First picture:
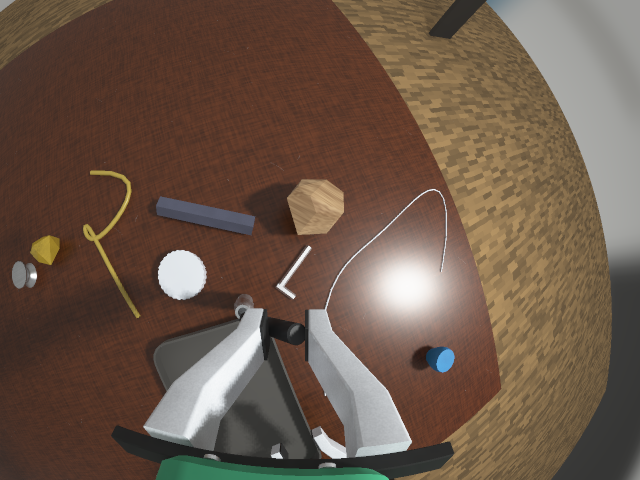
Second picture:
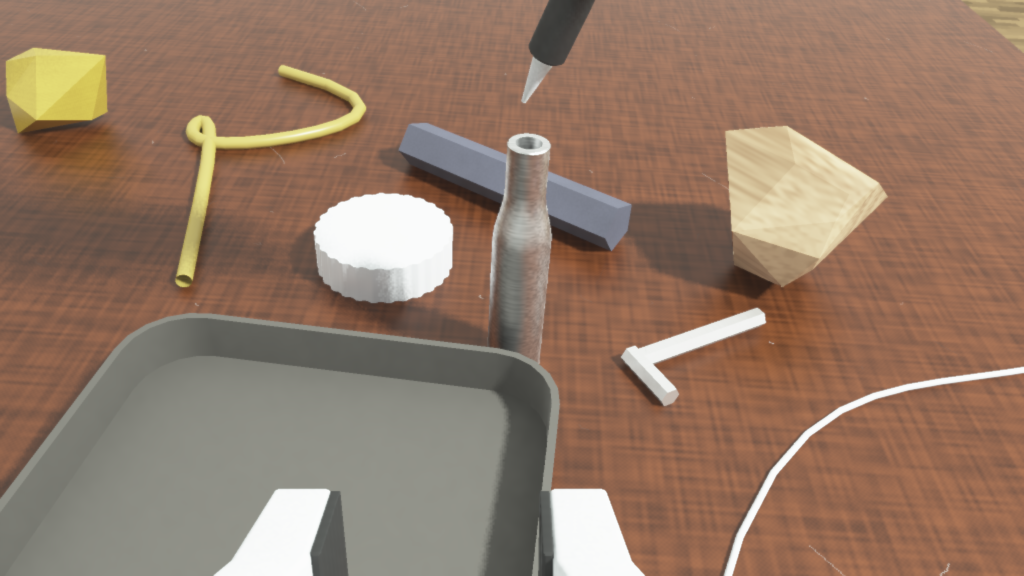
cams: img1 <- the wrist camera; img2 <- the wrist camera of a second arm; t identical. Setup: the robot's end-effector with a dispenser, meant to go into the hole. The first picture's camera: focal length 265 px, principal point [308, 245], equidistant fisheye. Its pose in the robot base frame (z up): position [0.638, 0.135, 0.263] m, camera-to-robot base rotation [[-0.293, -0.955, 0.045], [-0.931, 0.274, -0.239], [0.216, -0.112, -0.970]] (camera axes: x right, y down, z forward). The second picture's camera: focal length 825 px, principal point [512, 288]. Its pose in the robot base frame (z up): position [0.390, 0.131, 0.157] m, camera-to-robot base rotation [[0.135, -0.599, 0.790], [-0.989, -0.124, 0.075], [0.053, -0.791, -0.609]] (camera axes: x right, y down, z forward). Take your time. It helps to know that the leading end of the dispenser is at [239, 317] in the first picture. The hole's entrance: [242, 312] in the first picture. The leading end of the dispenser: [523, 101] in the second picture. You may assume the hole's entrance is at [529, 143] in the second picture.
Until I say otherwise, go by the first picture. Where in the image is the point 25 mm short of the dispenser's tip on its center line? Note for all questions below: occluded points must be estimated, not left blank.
[250, 320]

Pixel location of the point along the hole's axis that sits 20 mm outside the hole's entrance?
[241, 316]

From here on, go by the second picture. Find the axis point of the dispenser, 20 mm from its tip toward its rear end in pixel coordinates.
[552, 41]

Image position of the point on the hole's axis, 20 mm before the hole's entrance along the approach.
[533, 79]

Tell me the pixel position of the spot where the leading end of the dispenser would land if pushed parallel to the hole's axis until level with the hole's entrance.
[520, 144]

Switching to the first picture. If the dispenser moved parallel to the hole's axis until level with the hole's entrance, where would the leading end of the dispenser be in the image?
[240, 314]

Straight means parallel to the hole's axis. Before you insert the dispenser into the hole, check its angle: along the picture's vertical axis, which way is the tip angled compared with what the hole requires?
Down

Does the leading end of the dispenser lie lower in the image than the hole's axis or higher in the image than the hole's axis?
lower

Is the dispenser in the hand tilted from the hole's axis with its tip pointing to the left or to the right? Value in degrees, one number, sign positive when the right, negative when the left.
-20

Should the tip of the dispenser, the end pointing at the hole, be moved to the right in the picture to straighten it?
Yes

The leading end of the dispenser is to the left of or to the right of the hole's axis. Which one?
left

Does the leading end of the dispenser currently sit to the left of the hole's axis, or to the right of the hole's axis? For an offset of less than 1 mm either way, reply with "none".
left
